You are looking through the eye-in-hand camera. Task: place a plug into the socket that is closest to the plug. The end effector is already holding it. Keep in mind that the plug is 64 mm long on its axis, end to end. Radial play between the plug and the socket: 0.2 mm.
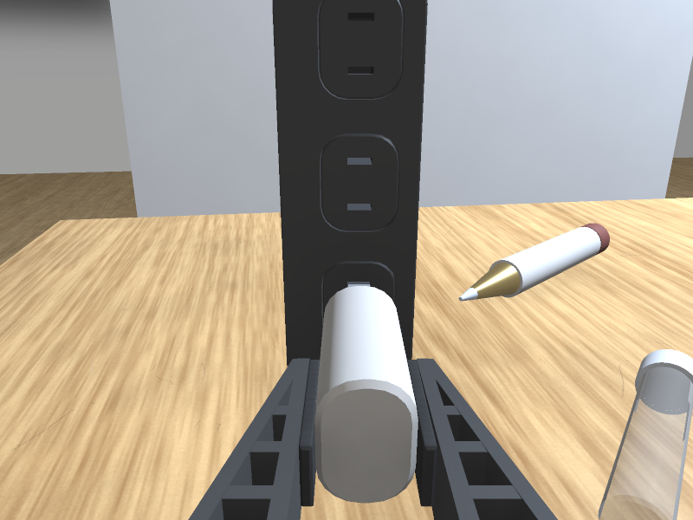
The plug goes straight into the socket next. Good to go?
Yes. It's lined up and straight, so slide it straight in.
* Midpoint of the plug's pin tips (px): (358,306)
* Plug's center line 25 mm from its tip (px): (361,347)
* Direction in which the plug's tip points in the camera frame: [0.00, -0.34, 0.94]
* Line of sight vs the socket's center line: 24 degrees
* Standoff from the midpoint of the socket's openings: 1 mm
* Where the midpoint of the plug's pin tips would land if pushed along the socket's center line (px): (358,304)
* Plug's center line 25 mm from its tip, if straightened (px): (361,346)
